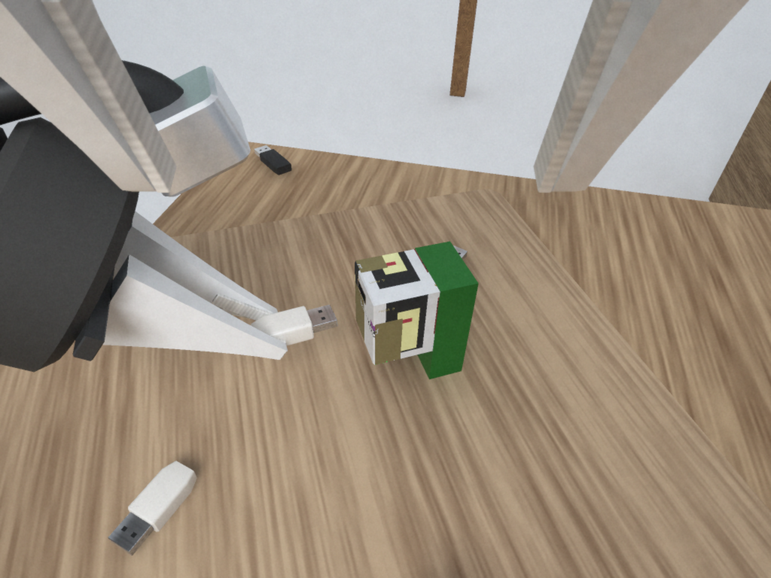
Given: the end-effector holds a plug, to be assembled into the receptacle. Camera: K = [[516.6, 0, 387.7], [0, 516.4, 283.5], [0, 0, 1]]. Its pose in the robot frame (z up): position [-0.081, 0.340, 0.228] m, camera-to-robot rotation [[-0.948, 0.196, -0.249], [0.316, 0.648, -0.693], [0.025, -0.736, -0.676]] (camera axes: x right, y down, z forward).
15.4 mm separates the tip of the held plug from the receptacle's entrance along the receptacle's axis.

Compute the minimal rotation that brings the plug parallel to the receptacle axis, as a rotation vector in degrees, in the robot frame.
[0, 0, -3]
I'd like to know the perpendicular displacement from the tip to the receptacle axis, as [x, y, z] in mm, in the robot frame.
[0.0, -5.1, 6.7]
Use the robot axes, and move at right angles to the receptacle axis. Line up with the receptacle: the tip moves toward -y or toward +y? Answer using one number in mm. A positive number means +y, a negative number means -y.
-5.1
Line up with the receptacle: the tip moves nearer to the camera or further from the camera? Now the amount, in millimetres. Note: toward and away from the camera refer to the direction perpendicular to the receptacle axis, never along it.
Can't tell exactly from this view: probably between 10.0 mm nearer and 1.0 mm further. A closer look or another angle would help.
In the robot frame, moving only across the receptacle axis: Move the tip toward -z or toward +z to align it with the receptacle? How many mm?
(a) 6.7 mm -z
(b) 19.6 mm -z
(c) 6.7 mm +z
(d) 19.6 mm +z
c
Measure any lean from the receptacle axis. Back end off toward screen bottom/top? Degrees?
Toward screen bottom, 3°
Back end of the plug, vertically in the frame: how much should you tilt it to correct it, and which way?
3°, up
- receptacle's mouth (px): (361, 291)
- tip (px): (333, 315)
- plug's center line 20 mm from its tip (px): (292, 326)
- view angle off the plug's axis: 80°
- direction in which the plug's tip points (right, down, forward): [0.93, -0.24, 0.28]
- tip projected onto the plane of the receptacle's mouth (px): (364, 308)
